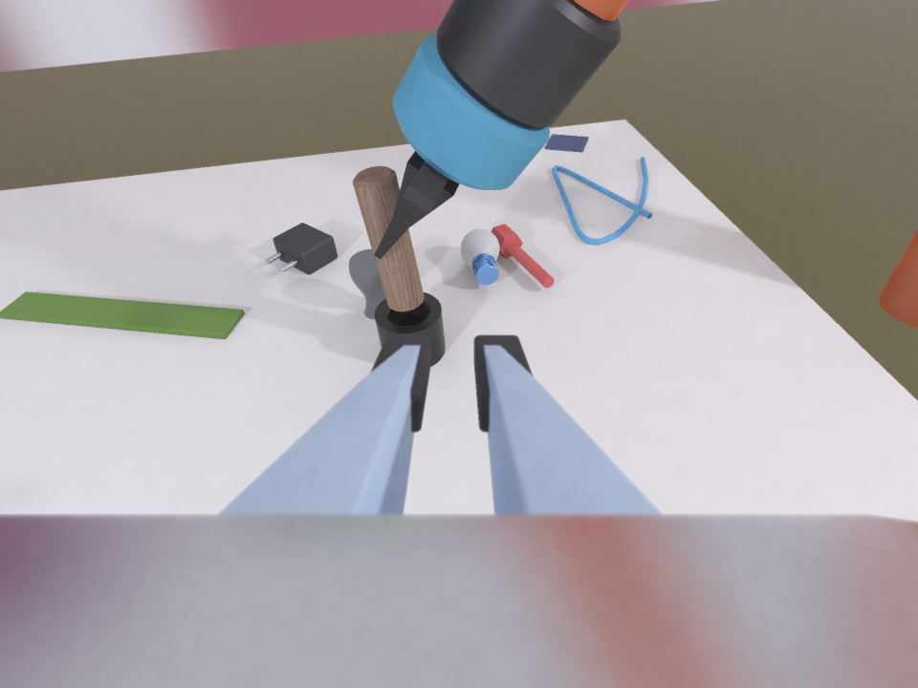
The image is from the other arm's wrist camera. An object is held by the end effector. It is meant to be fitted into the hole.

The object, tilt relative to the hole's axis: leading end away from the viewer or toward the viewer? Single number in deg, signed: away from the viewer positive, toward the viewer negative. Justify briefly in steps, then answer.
If it were straight, the object would be seen about 53° from end-on
It's seen about 54° from end-on
Its upper end leans 54 - 53 = 1° away from the viewer, so its leading end points toward the viewer
Answer: -1
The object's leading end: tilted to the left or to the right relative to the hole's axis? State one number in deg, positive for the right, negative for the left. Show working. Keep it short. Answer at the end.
Leading end at (406, 302)
50 mm back along its center line: (387, 228)
If it were straight, that would be at (395, 228)
The difference has a component of 7.4 px to the left
At about 1.88 px/mm, that's 7.4 / 1.88 = 3.9 mm
Its upper end leans asin(3.9 / 50) = 4° that way, so its leading end points to the right
Answer: +4
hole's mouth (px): (408, 311)
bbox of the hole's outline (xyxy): [388, 299, 427, 324]
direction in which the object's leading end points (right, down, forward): [0.14, 0.74, 0.66]
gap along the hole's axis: 7.1 mm
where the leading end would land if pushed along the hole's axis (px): (408, 311)
